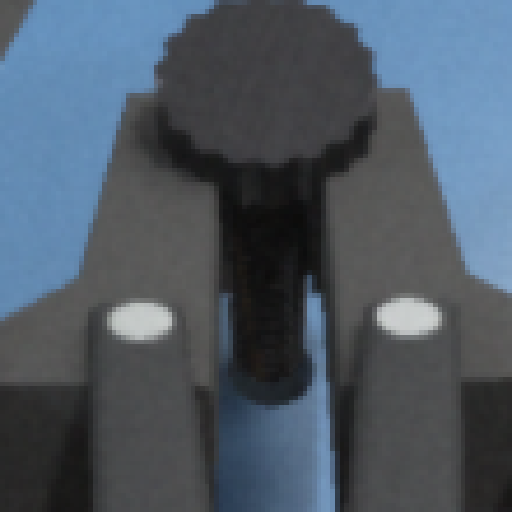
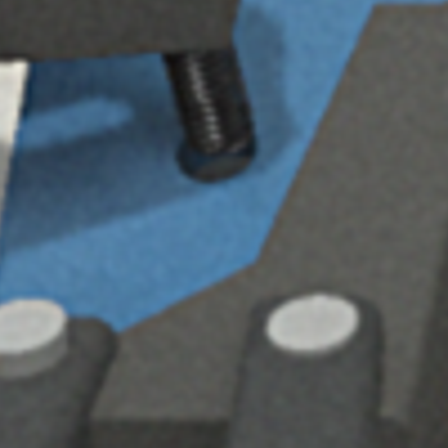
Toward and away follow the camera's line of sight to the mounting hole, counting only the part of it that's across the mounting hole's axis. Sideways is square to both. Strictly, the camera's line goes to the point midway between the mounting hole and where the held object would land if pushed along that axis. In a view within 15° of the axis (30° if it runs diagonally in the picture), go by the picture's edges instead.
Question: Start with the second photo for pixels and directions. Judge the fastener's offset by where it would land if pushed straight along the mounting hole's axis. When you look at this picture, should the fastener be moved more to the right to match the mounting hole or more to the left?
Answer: left

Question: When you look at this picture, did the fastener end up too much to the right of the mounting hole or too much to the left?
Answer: right

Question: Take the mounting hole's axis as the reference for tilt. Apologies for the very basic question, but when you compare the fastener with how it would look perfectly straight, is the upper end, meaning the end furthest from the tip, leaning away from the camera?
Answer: Yes
